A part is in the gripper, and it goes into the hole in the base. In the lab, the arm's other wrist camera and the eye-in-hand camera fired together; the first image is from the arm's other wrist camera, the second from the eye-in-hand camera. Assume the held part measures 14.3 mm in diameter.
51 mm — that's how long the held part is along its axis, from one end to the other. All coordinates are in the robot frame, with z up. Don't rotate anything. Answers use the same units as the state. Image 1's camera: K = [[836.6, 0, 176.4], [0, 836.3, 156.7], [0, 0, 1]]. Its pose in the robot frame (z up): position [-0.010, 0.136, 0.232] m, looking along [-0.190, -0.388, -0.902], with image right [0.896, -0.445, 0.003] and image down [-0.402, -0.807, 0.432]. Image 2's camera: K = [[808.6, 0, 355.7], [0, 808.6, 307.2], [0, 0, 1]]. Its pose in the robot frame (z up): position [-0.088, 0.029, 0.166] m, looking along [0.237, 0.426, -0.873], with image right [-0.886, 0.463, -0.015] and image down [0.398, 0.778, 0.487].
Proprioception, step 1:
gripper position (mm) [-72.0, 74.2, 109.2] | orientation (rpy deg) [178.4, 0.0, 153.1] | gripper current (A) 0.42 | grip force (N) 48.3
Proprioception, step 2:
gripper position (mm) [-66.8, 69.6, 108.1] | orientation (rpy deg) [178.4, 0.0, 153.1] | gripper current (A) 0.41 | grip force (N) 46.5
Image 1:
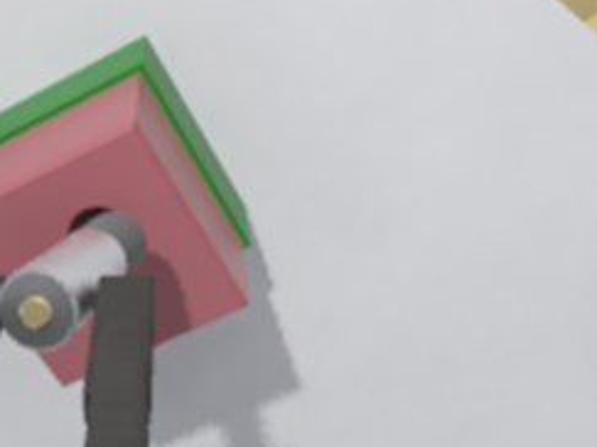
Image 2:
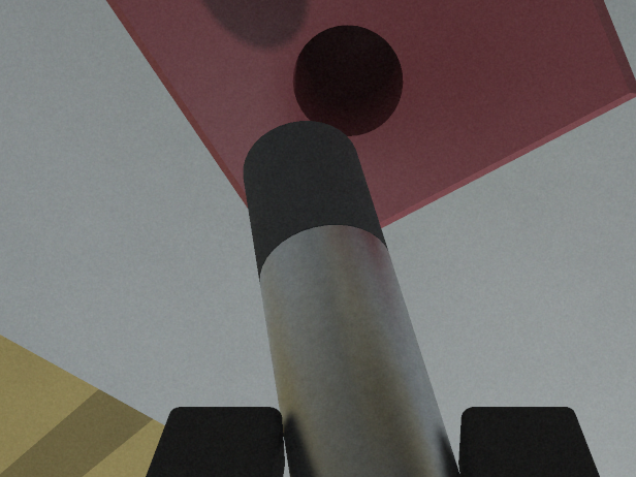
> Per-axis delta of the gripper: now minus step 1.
[5.2, -4.6, -1.1]
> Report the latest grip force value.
46.5 N
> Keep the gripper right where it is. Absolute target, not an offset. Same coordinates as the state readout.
[-66.8, 69.6, 108.1]
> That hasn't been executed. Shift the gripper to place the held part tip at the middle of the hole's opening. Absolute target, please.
[-74.7, 66.1, 92.7]
